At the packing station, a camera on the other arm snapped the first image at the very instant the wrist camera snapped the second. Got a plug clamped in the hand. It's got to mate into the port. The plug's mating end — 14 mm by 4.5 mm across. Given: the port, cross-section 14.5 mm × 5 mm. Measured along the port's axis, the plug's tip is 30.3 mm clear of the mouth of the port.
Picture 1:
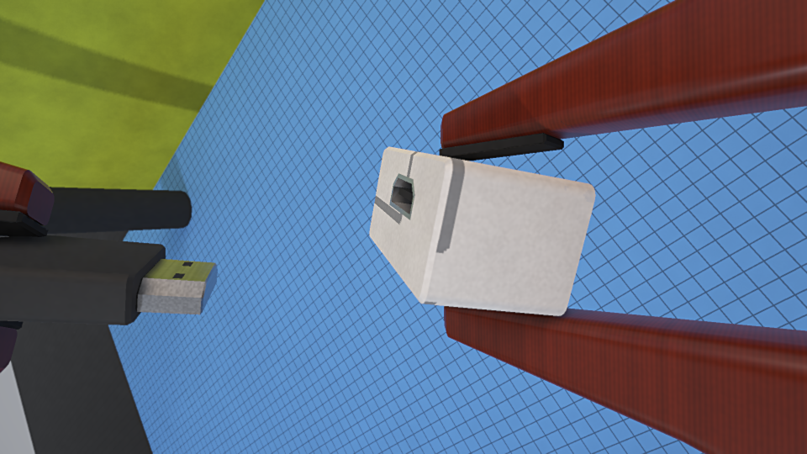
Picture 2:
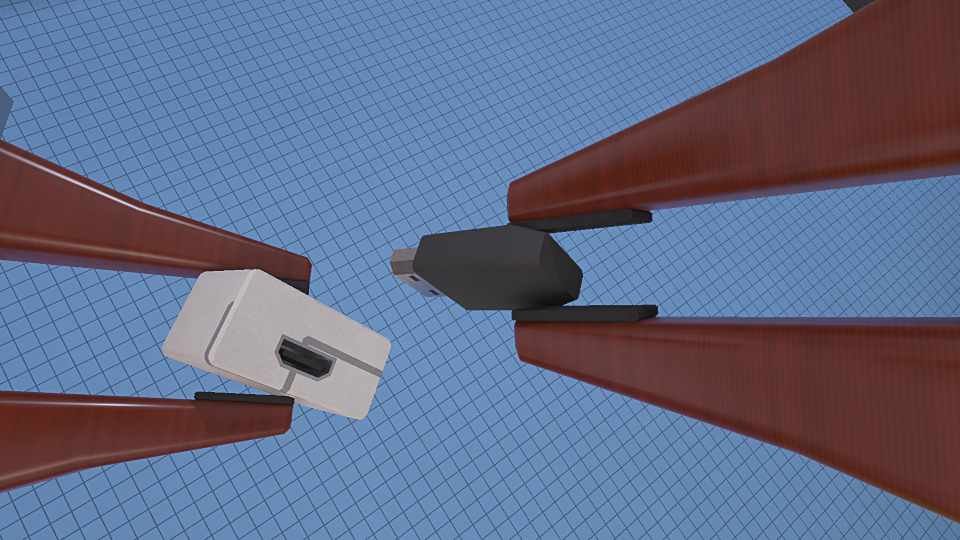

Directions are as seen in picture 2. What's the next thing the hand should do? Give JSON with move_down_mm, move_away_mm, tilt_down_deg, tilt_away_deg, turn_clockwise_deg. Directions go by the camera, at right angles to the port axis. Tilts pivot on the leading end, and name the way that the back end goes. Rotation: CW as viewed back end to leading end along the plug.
{"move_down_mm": 19.4, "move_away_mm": -3.3, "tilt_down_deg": 2, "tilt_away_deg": -1, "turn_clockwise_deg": -1}

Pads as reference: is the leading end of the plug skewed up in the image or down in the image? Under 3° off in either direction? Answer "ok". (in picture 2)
ok

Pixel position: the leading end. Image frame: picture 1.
(211, 284)

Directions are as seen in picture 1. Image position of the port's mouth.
(402, 194)

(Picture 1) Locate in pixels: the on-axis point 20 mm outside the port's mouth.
(291, 176)

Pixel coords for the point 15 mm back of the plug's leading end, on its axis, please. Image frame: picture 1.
(107, 278)

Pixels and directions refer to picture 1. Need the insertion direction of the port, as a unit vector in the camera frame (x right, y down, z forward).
[0.95, 0.13, 0.28]

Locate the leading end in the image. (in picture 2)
(412, 276)

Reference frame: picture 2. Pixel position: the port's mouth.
(305, 360)

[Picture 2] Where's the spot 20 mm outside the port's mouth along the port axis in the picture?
(359, 368)

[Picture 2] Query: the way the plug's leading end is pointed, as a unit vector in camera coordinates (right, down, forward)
[-0.79, 0.05, 0.62]

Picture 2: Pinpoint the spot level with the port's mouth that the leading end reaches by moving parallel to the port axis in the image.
(325, 278)

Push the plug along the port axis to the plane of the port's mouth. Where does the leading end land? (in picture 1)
(388, 300)
